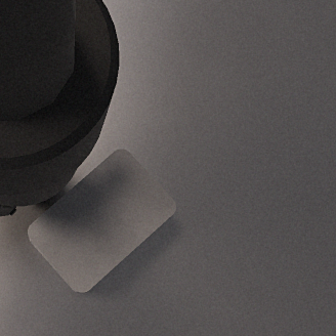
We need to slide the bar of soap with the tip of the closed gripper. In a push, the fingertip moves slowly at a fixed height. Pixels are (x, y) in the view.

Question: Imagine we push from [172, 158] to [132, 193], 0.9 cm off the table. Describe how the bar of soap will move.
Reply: It slides along with almost no turn.
